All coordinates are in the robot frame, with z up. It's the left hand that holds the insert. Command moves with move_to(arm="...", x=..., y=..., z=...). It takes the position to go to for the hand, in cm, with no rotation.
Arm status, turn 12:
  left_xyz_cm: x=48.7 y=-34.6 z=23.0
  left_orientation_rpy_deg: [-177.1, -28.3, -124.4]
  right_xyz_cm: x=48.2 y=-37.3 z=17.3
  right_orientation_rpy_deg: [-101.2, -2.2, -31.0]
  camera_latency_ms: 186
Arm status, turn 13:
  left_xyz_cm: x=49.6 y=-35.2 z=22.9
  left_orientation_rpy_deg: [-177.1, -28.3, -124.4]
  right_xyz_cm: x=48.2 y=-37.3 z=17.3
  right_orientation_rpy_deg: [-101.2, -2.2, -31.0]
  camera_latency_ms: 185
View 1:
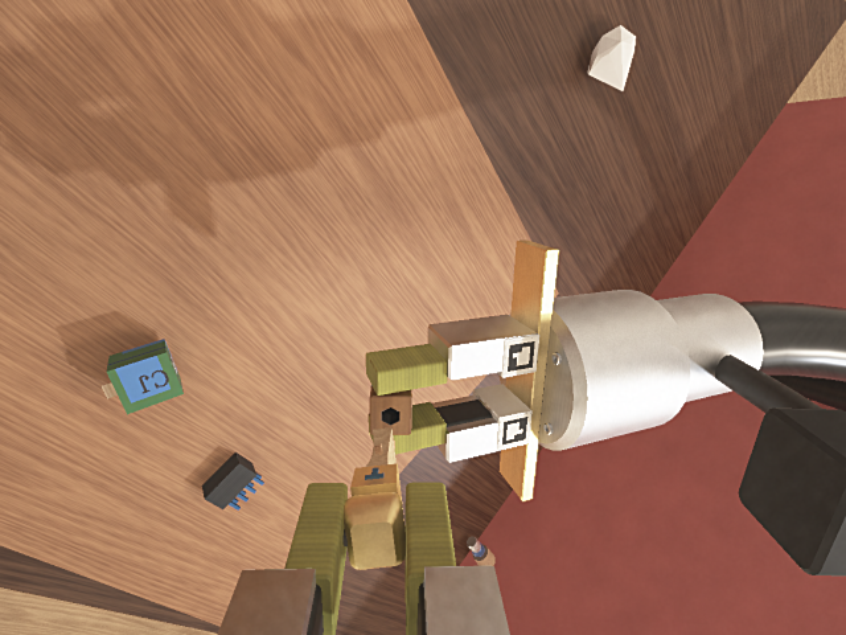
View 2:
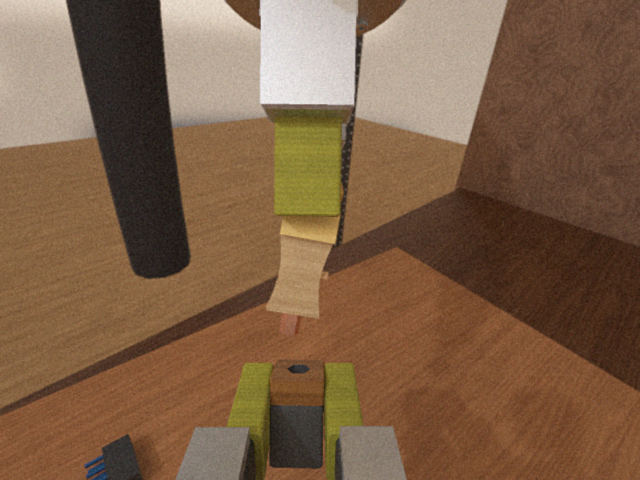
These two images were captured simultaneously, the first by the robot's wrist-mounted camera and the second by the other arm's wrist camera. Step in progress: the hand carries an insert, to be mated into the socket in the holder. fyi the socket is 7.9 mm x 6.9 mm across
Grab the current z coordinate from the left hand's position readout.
22.9
